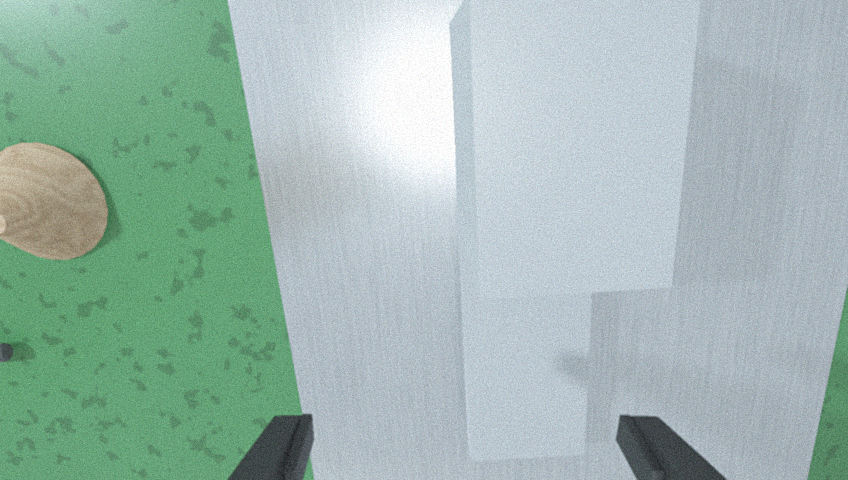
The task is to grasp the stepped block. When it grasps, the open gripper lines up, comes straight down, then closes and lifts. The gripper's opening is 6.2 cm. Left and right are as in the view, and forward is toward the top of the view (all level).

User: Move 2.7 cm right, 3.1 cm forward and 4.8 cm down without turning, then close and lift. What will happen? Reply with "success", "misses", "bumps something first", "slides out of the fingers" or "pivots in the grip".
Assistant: success

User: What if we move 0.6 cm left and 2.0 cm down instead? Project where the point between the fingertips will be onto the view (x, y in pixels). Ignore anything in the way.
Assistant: (435, 372)

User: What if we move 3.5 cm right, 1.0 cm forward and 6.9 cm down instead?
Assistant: (555, 258)

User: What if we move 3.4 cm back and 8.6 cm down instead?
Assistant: (444, 351)

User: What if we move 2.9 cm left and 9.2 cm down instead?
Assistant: (366, 263)

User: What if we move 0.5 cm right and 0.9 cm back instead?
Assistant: (486, 460)
